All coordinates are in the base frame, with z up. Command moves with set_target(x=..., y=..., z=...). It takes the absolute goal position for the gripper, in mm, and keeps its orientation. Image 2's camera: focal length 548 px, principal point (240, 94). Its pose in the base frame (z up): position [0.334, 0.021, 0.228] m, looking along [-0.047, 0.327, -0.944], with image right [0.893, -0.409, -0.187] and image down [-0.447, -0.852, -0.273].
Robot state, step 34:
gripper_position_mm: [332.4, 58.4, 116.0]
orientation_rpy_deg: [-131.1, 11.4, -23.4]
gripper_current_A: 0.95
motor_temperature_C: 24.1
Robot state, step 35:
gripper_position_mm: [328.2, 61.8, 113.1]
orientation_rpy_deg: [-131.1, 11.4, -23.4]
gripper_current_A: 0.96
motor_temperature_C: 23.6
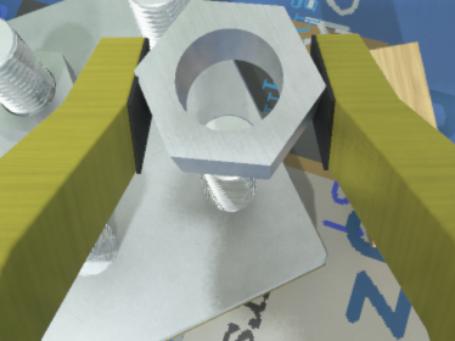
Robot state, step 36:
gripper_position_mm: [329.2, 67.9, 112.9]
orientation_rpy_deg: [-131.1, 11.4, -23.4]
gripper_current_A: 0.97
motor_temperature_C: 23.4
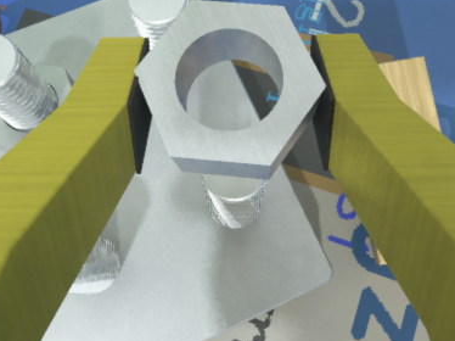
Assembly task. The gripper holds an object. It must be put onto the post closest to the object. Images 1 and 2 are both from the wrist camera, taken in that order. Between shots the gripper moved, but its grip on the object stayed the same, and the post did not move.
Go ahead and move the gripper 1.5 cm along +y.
set_target(x=329.2, y=82.9, z=112.9)
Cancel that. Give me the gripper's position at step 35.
[328.2, 61.8, 113.1]
